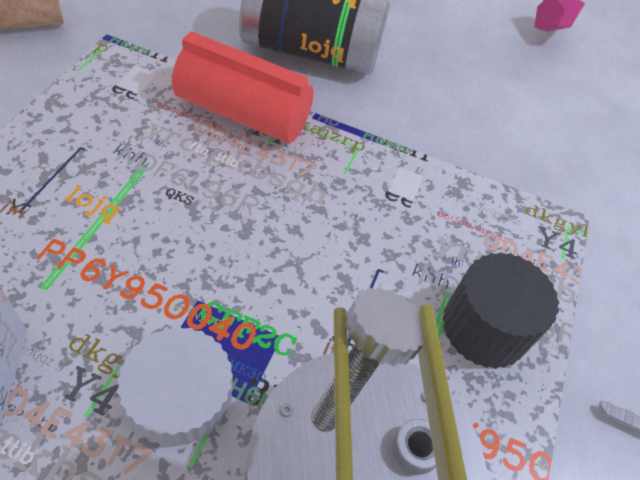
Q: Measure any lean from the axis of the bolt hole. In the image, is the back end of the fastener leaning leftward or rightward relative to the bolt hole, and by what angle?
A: Rightward, 14°

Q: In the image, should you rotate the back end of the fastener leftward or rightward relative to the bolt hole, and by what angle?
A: Leftward, 14°

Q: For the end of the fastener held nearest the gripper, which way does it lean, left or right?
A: right

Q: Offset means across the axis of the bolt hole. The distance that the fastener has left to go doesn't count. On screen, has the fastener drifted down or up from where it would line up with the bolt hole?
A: Down

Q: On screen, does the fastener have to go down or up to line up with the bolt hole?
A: Up

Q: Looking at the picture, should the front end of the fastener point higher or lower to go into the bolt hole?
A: higher

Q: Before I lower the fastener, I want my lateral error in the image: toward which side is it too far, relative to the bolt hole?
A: The left.

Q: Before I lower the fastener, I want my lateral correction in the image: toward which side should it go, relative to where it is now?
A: The right.
